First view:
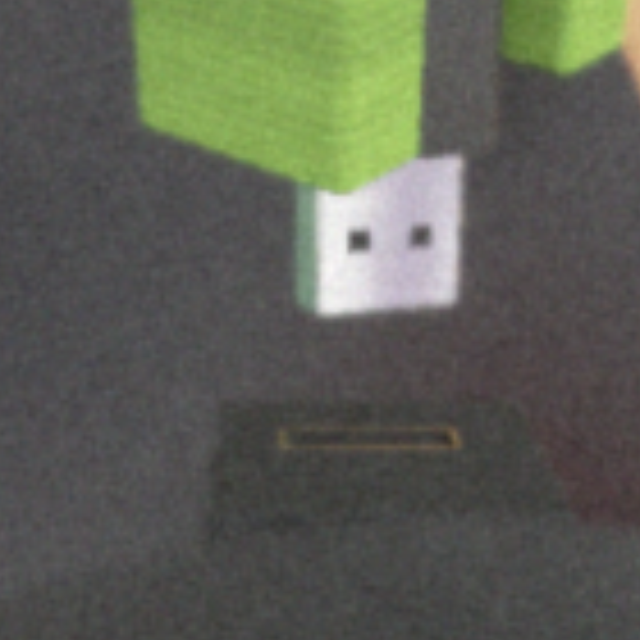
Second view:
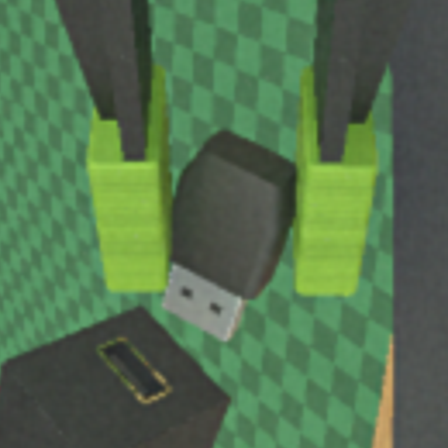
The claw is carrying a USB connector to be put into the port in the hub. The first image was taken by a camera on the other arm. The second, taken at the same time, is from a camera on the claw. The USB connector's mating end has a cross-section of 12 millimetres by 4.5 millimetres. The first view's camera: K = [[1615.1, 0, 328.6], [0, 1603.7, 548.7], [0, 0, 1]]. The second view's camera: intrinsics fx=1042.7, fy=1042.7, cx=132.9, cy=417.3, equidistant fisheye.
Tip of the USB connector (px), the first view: x=376, y=304
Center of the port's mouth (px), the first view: x=368, y=438
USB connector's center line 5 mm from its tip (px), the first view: x=377, y=242
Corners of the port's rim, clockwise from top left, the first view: x=284, y=429, x=448, y=428, x=455, y=447, x=284, y=448
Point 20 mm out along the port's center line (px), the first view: x=371, y=168
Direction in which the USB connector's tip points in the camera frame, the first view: [-0.01, 0.93, 0.37]
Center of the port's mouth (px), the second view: x=133, y=369
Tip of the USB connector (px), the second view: x=199, y=317
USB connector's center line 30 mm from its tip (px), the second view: x=245, y=172
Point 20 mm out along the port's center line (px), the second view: x=158, y=279
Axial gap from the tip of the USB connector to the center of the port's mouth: 7.9 mm
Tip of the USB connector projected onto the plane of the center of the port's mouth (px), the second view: x=188, y=351
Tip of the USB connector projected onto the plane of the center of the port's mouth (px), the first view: x=375, y=400
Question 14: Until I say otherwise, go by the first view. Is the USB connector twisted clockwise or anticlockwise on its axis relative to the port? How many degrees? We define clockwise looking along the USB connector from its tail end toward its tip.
Anticlockwise, 22.4 degrees
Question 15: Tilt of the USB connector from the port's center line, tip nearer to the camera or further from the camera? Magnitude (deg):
Further, 1.4 degrees
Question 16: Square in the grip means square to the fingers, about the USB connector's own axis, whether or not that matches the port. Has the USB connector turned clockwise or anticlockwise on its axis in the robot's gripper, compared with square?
Clockwise
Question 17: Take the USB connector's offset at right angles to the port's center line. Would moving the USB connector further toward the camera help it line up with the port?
Yes
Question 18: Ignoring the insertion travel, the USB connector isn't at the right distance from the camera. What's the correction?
Bring it closer to the camera.
